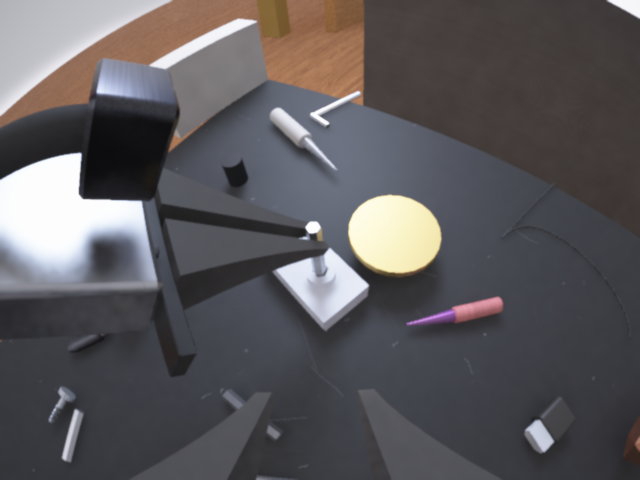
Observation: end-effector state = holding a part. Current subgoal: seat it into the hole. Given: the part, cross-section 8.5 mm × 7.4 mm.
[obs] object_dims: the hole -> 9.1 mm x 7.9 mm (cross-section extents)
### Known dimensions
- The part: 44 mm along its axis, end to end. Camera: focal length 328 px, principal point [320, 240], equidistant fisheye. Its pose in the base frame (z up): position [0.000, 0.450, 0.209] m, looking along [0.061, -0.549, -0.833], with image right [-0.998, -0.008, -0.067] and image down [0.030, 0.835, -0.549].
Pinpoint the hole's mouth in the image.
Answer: [320, 270]

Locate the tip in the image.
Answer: [319, 269]

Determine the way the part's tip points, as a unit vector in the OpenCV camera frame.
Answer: [0.07, 0.58, 0.81]

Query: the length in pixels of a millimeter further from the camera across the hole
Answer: 1.4

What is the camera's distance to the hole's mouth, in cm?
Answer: 21.0 cm

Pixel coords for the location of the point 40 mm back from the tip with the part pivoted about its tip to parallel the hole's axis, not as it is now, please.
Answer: [314, 234]

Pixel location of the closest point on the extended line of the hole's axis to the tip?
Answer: [320, 268]

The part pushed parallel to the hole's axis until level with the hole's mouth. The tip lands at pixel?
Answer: [319, 271]

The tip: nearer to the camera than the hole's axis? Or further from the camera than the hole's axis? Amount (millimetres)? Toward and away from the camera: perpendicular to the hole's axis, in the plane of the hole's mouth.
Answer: nearer, 1.1 mm

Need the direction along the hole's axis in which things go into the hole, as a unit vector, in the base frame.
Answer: [0.00, 0.00, -1.00]

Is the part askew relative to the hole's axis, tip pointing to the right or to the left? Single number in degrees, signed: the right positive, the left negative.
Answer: 0

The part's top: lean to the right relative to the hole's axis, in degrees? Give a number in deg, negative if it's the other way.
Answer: 0

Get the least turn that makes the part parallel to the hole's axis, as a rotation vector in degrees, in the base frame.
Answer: [-2, 0, 0]

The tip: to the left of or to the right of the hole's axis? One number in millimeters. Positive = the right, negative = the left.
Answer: -0.8

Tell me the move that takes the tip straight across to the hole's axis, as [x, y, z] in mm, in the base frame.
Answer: [-0.7, -1.2, 0.0]

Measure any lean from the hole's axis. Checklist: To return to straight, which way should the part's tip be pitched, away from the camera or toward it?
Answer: The tip should be pitched 2° away from the camera.

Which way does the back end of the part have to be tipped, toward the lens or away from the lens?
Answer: Toward the lens
